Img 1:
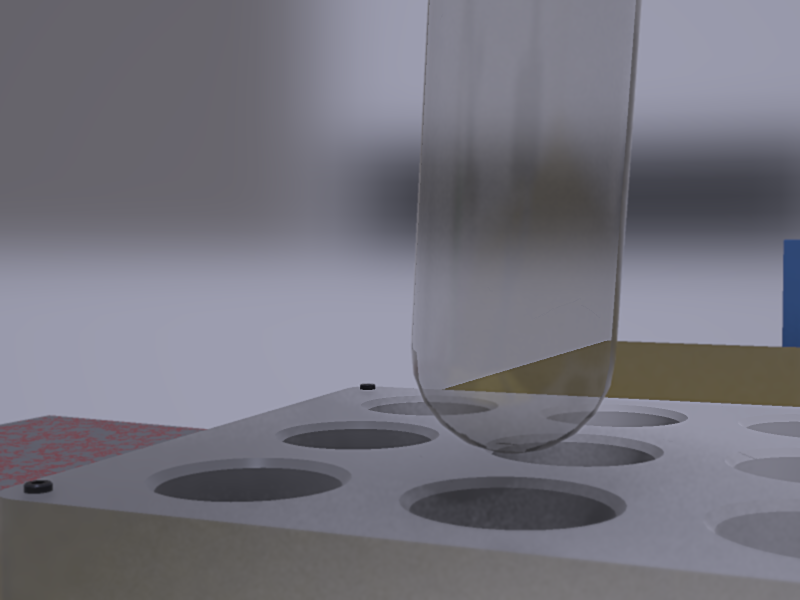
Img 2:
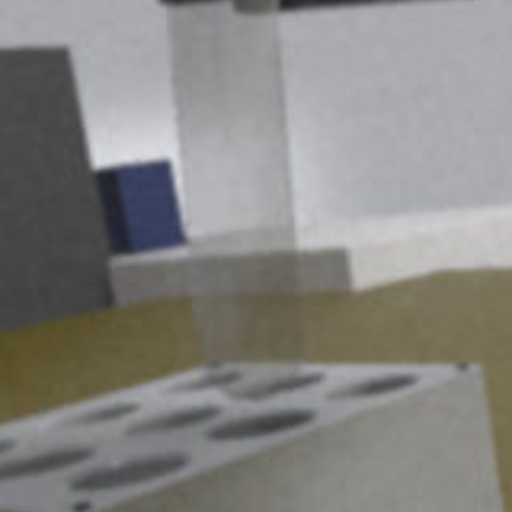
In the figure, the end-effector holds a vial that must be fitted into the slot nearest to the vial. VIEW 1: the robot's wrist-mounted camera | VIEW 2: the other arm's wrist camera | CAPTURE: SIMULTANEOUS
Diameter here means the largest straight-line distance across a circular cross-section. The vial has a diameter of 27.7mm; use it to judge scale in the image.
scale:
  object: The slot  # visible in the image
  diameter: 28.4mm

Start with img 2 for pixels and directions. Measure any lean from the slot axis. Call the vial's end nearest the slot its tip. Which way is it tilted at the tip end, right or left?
left

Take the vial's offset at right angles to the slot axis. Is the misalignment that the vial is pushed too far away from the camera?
No
